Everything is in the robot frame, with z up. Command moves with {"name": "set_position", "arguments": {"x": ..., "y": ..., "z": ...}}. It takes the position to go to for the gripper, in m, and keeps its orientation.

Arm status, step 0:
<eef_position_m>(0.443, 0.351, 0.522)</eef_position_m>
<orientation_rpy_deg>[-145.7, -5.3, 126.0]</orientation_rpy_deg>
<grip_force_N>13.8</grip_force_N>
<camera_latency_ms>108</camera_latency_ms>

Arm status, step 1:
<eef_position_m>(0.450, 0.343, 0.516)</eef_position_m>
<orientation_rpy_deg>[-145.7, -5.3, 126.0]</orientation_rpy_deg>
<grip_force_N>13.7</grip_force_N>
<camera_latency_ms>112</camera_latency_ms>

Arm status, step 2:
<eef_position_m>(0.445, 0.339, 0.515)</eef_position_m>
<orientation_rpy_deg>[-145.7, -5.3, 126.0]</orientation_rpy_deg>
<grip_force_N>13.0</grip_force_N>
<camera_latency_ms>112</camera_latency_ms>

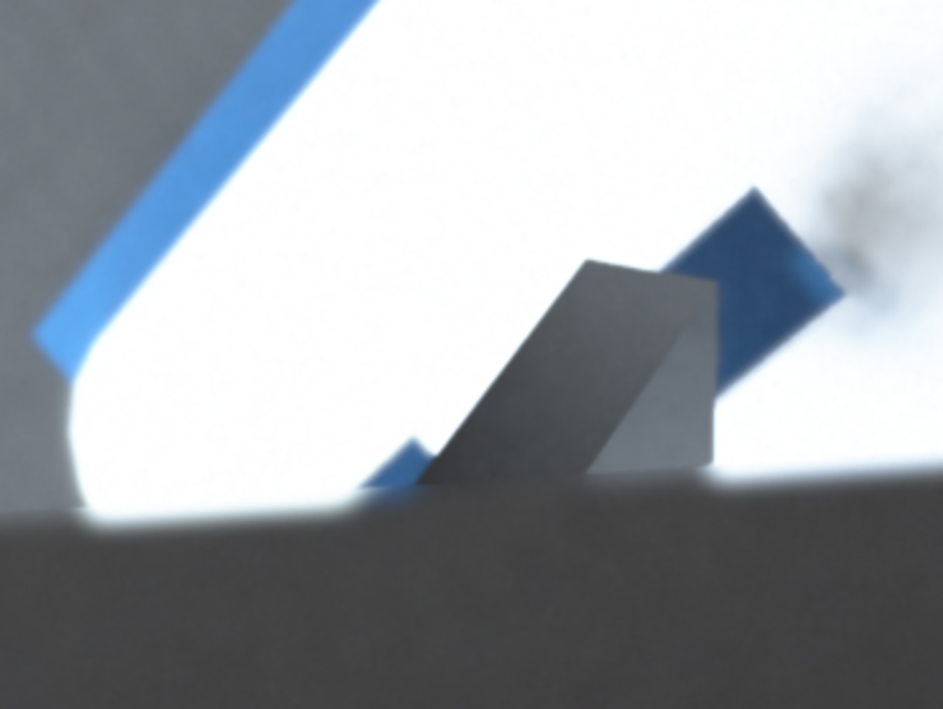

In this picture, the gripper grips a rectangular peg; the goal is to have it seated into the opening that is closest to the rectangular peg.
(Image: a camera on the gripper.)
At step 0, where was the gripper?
(0.443, 0.351, 0.522)

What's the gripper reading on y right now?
0.339
